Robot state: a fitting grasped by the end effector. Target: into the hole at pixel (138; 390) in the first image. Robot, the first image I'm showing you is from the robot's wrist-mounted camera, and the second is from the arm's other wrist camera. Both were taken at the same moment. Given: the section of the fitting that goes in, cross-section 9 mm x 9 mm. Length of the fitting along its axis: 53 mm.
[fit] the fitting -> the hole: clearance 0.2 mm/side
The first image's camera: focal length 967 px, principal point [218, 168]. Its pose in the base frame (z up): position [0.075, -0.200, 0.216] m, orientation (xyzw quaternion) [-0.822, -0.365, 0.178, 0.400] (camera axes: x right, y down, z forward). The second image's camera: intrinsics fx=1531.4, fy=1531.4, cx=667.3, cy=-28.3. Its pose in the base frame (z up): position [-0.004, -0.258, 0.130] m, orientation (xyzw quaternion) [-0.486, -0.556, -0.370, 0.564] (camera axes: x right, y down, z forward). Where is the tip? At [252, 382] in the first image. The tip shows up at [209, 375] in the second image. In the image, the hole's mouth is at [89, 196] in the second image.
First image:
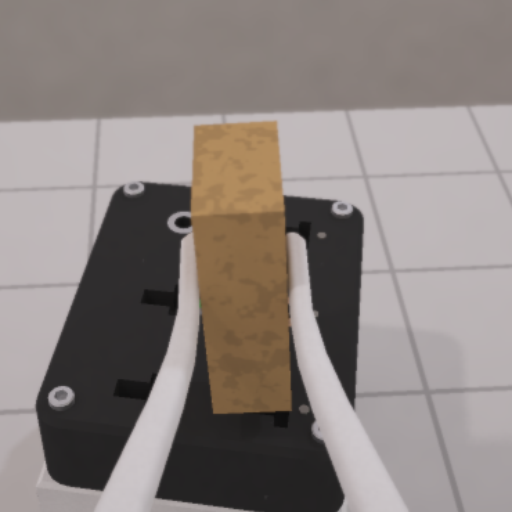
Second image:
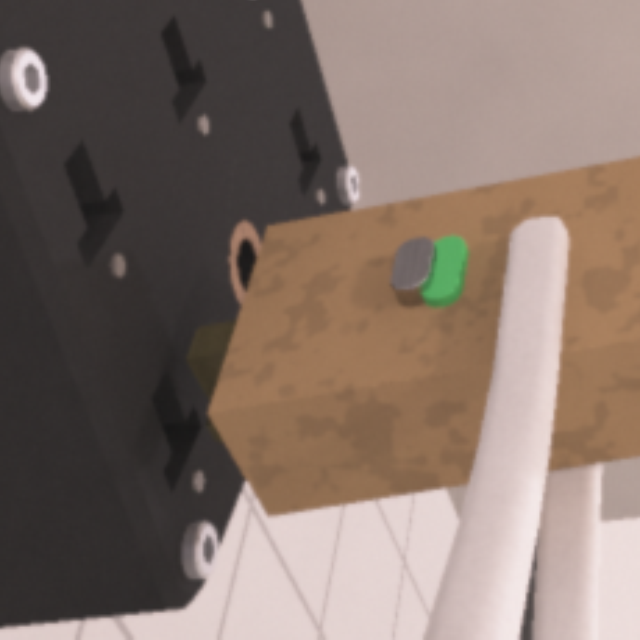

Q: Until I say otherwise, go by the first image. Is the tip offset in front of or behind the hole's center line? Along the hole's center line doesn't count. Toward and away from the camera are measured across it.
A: In front
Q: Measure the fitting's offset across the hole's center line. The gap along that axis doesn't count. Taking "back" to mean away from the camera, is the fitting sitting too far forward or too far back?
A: too far forward
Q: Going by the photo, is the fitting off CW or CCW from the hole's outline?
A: It's off 9° CCW.
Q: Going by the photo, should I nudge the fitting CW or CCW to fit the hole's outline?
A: Nudge it 9° CW.
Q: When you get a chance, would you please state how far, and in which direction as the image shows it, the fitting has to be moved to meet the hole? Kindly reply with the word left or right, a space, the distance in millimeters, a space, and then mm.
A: left 22.3 mm
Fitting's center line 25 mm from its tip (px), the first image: [245, 290]
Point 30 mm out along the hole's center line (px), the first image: [129, 281]
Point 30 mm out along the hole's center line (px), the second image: [420, 153]
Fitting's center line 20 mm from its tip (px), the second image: [409, 340]
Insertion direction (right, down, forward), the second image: [-0.99, 0.14, 0.09]
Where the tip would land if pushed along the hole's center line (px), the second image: [171, 380]
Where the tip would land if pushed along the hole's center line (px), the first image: [251, 394]
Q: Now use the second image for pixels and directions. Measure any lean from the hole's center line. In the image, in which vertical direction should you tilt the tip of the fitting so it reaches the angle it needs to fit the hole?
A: Up
